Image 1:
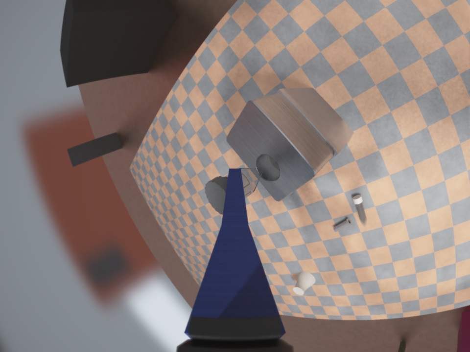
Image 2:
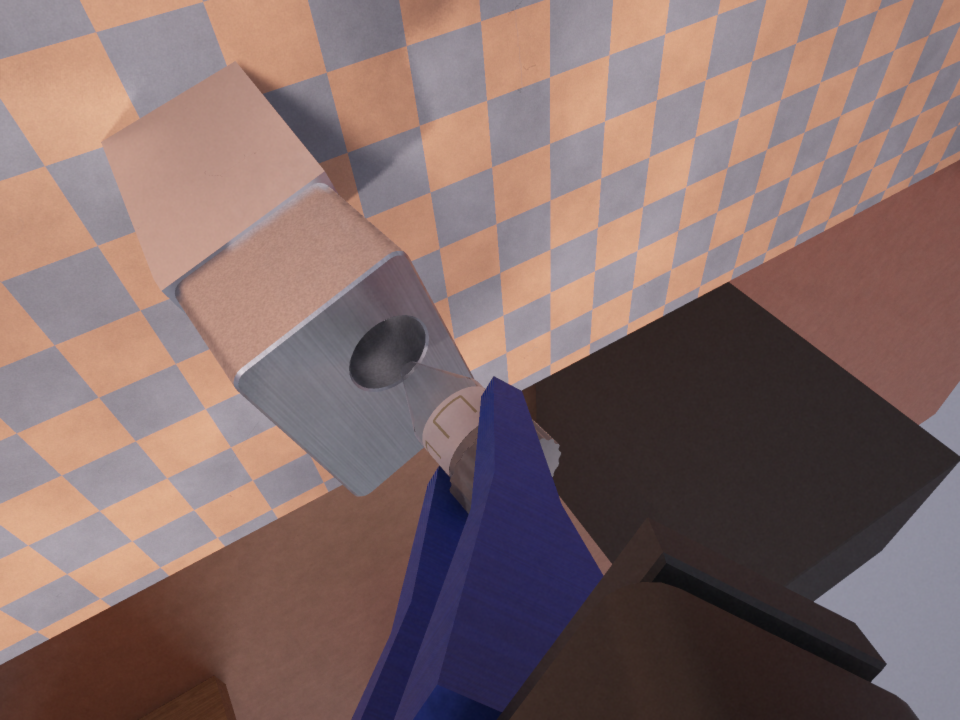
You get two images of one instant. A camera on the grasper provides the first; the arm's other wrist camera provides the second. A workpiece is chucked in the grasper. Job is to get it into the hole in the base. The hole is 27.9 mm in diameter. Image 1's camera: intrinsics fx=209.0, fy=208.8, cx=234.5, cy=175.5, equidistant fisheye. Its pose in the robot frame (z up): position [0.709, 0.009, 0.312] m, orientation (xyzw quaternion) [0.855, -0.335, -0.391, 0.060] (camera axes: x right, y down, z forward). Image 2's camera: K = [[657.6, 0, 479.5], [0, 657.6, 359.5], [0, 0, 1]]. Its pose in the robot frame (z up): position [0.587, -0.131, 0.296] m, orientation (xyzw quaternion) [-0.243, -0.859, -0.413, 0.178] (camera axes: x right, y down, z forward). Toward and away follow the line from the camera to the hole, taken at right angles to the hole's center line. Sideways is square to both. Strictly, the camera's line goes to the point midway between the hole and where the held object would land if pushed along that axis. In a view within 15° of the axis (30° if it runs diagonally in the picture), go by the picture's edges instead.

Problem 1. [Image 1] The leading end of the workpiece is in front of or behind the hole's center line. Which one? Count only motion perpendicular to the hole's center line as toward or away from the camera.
behind
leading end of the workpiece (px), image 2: (409, 369)
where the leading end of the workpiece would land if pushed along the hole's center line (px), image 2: (396, 355)
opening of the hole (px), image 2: (390, 354)
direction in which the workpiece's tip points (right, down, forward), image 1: [0.68, -0.42, 0.60]
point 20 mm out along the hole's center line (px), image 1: (254, 177)
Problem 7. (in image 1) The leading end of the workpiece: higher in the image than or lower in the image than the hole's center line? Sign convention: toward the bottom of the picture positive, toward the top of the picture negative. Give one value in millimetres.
-2.0
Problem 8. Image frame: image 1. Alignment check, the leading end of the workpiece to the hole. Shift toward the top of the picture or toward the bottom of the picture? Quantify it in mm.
down, 2.0 mm
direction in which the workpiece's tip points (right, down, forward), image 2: [-0.60, -0.55, 0.58]
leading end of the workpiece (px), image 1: (260, 170)
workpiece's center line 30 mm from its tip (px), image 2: (464, 427)
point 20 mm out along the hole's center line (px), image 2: (424, 391)
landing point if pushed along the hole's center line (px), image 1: (265, 167)
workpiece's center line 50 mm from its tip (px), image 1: (221, 196)
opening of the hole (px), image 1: (267, 168)
